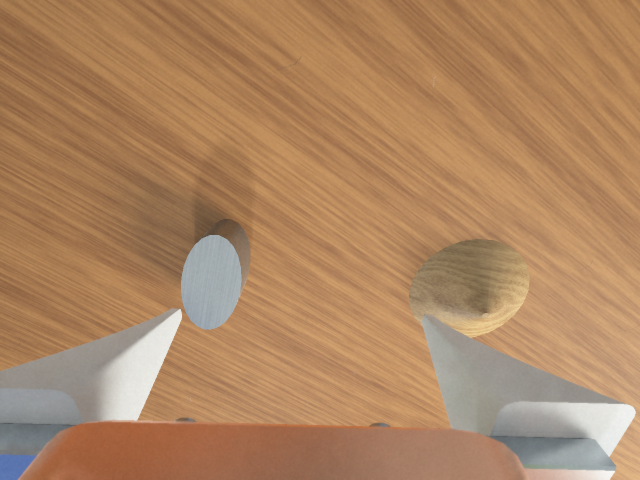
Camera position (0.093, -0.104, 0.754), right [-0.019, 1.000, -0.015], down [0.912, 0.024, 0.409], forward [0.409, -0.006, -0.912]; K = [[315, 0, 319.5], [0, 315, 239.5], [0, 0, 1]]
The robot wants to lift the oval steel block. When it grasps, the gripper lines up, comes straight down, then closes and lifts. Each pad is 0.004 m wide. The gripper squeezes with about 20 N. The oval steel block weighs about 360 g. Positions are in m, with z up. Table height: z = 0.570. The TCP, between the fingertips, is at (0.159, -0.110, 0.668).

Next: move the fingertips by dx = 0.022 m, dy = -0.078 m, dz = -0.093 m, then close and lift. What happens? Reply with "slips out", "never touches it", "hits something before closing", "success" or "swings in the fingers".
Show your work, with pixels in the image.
Open fingertips: (125, 247) and (252, 249)
Their height above the table: 0.005 m
Way in: clear.
The fingers overlap it by 0.020 m from their tips.
Width at the pads: 0.032 m
Once gripped, the pads press on it about 10° from head-on.
Weight: about 360 g
Center of mass: (217, 274), 0.015 m horizontally from the middle of where it's gripped
The pads can hold that.
Answer: success

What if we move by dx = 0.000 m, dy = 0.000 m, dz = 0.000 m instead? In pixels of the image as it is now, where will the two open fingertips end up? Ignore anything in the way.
(181, 313) and (422, 318)

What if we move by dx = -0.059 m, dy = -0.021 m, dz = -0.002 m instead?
(71, 126) and (376, 132)

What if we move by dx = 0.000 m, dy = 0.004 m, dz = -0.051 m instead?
(232, 248) and (400, 251)

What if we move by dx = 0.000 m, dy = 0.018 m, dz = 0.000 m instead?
(235, 314) and (476, 320)
